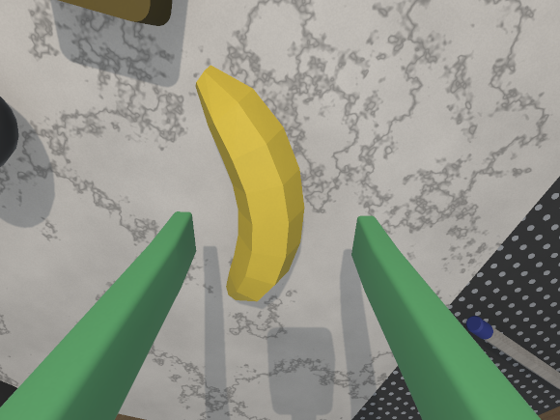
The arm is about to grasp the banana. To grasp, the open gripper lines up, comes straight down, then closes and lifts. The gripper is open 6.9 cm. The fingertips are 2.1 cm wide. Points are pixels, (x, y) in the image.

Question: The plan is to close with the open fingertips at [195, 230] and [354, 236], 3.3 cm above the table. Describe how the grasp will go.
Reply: The fingers miss it, and close on air.
